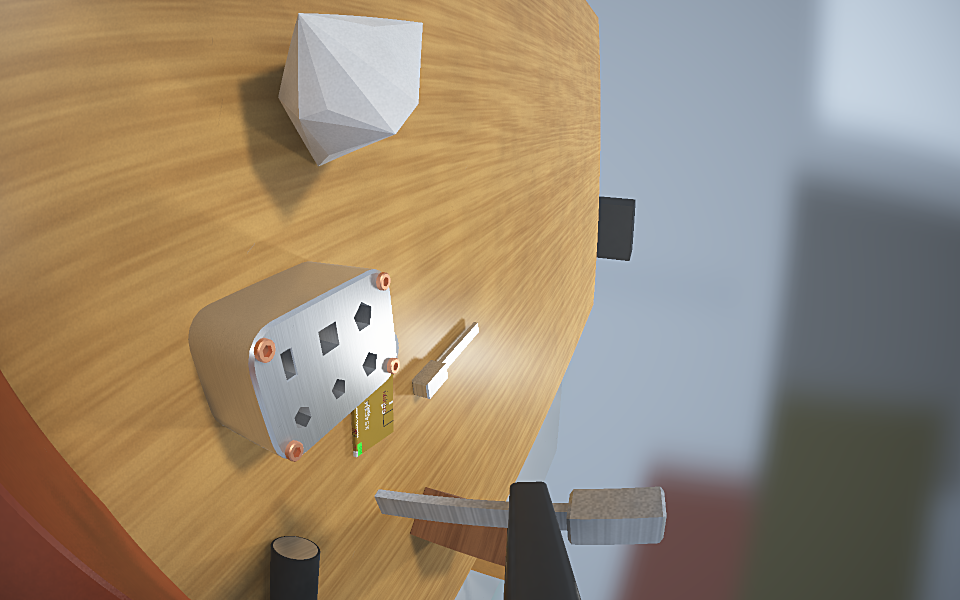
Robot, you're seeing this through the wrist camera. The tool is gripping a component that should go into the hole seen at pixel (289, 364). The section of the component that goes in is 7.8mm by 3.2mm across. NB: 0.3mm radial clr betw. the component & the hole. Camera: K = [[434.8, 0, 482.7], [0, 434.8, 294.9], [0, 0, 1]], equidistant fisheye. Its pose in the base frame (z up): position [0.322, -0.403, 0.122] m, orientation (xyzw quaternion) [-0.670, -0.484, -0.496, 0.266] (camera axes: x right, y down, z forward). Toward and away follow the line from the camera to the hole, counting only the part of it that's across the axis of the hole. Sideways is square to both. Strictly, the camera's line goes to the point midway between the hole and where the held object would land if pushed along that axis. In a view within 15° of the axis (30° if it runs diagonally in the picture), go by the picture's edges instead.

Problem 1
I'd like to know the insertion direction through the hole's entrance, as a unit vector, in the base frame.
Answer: [0.00, 0.00, -1.00]

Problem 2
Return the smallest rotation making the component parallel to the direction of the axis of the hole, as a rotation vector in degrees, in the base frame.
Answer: [9, 8, 0]

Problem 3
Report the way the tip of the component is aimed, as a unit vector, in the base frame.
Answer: [0.15, -0.16, -0.98]

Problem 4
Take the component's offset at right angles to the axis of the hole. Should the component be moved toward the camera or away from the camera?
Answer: toward the camera

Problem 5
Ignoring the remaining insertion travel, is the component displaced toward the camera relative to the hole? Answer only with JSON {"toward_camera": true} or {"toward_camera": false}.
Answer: {"toward_camera": false}

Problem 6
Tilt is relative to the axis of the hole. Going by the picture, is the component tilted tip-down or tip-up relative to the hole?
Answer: tip-down

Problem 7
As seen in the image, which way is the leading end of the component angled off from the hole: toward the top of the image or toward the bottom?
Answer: bottom

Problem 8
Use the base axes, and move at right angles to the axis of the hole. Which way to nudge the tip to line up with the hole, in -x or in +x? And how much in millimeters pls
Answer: -x, 43.3 mm

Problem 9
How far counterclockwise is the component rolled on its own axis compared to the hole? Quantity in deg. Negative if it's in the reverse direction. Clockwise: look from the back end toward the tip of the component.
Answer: 0

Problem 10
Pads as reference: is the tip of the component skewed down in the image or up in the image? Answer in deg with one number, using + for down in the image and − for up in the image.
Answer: +10
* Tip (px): (379, 501)
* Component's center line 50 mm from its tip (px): (545, 516)
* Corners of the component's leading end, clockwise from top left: (378, 489), (385, 506), (381, 513), (373, 496)
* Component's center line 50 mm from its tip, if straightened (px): (538, 554)
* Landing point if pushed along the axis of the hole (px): (322, 476)
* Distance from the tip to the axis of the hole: 43.3 mm
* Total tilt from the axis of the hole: 12°
